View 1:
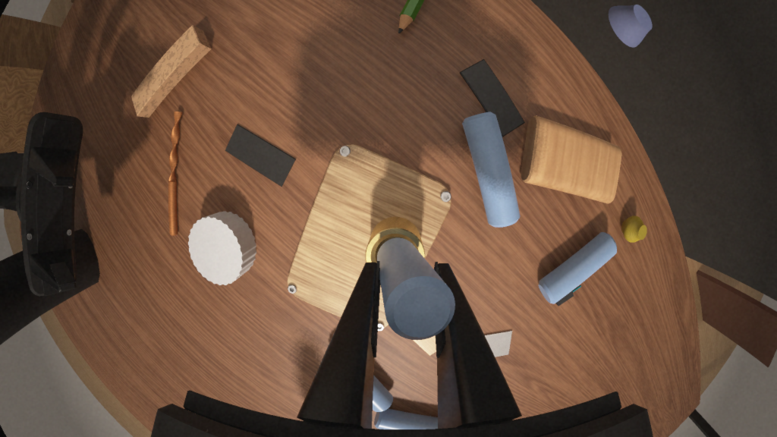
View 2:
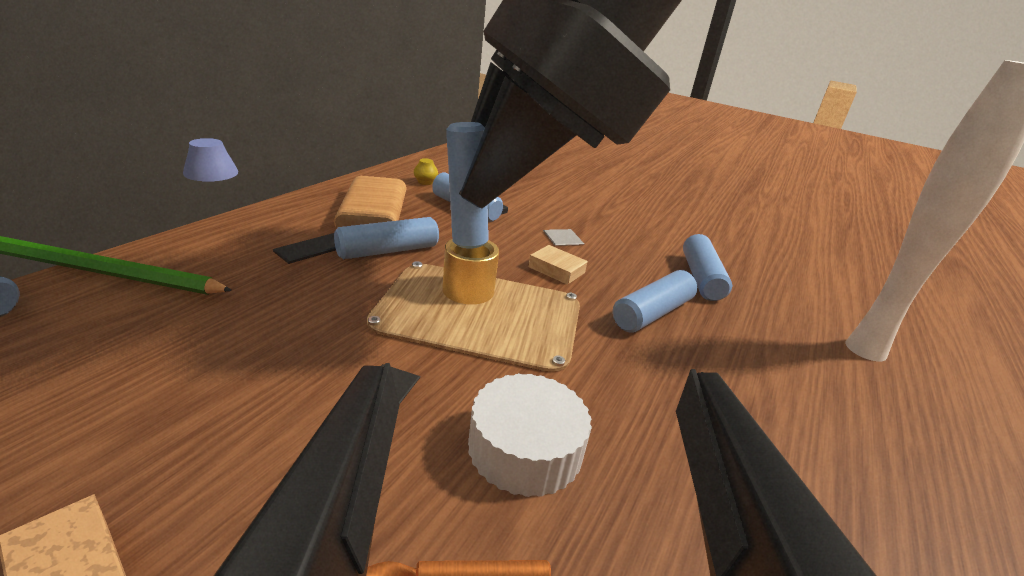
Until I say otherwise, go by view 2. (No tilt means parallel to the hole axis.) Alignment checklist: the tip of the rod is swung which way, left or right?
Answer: right

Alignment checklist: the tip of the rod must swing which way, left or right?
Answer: left

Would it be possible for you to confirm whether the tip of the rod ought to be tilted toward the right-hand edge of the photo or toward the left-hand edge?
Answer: It ought to be tilted toward the left-hand edge.

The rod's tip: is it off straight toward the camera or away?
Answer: Toward, by 5°.

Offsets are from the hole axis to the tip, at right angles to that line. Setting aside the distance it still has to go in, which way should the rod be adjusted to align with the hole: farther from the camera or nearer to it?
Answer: Nearer

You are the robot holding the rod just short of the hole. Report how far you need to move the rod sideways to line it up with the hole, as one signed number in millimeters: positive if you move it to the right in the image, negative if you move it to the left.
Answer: +1 mm

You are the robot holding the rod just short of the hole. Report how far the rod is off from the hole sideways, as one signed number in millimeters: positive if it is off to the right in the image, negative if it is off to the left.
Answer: -1 mm

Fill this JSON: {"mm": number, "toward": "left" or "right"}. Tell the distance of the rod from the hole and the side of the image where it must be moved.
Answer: {"mm": 1, "toward": "right"}
